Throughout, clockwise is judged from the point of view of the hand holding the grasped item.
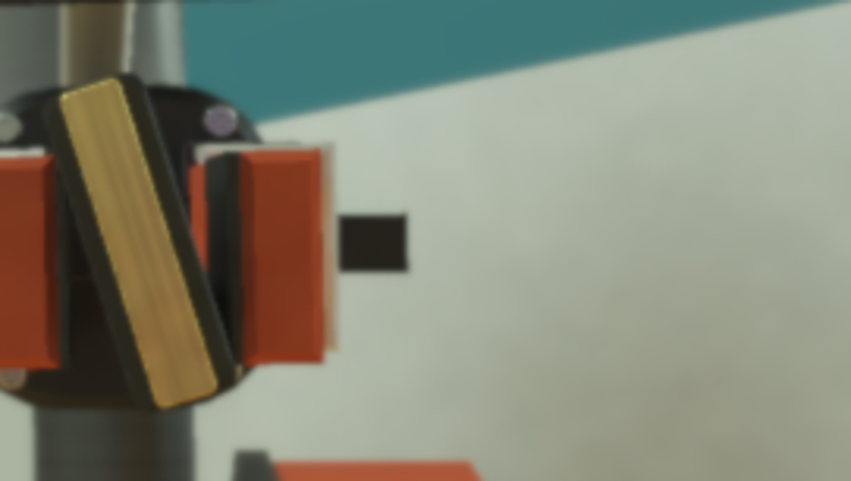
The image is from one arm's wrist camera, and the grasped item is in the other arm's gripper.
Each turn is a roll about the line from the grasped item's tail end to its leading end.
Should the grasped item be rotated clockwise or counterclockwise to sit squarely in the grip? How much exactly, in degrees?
Counterclockwise, 16.4°
